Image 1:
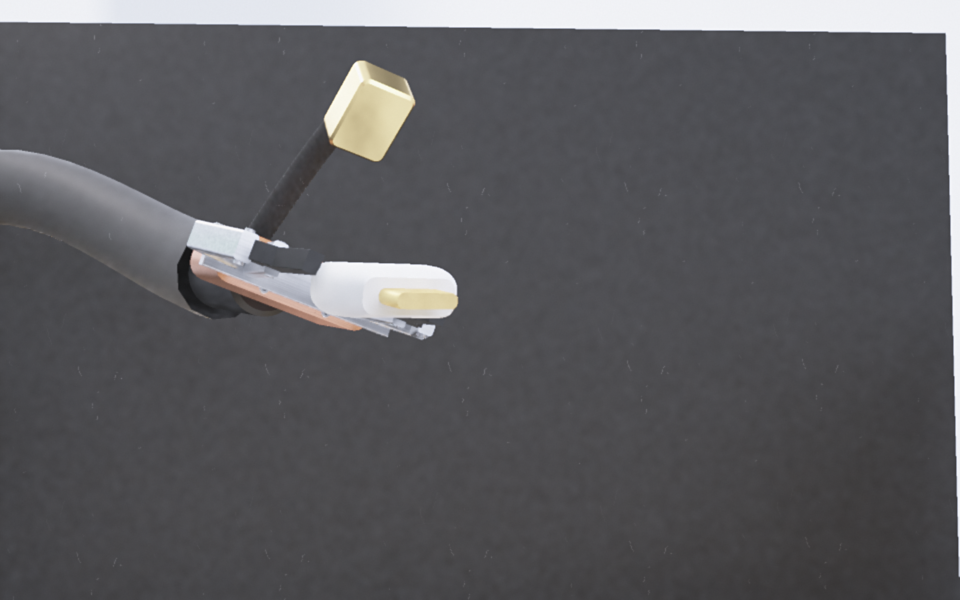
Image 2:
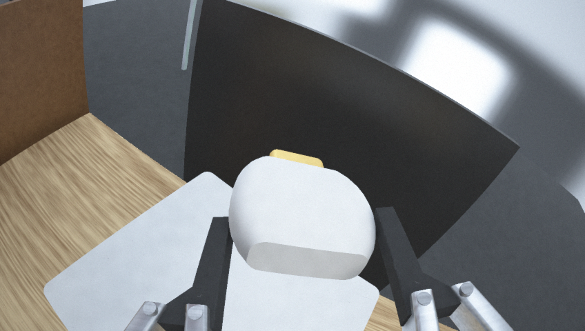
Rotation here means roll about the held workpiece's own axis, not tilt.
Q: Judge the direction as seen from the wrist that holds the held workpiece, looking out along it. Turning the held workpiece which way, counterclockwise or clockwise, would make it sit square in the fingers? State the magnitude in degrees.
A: counterclockwise, 19°
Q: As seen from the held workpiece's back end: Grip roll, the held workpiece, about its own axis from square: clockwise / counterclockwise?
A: clockwise
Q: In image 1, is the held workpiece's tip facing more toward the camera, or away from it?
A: toward
